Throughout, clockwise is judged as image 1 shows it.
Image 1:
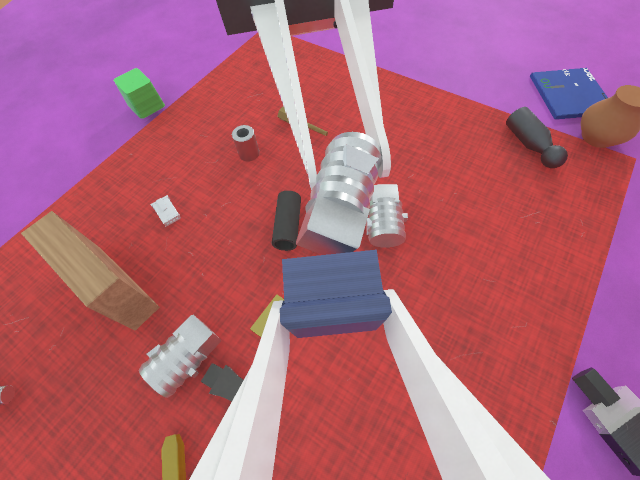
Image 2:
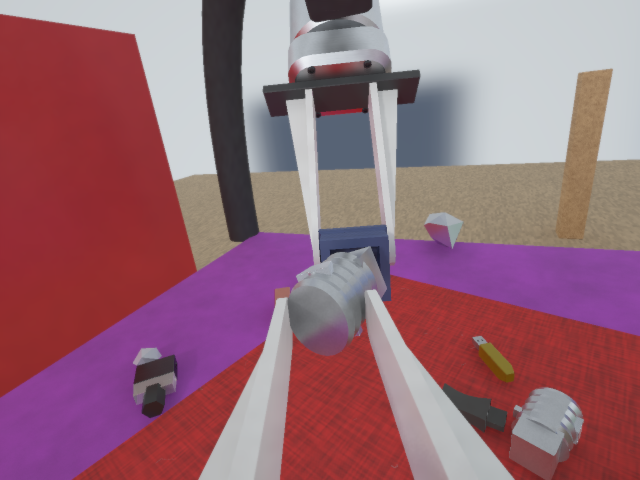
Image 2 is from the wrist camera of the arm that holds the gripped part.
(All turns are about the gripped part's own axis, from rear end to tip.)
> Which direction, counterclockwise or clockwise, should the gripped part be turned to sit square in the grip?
Counterclockwise
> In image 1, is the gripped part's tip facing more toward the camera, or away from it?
Toward
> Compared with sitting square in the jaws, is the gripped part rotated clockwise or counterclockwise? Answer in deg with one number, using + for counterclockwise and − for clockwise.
-19
